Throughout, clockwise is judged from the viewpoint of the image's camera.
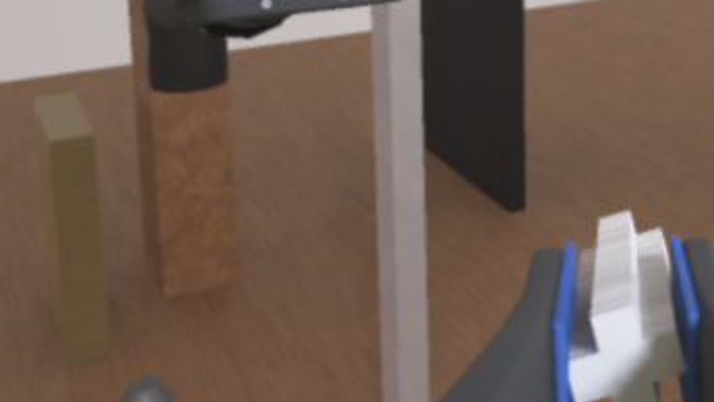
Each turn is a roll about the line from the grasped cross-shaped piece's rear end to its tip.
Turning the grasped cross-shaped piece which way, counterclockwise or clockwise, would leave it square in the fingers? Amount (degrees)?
Clockwise, 12 deg
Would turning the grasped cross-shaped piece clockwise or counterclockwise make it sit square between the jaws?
Clockwise
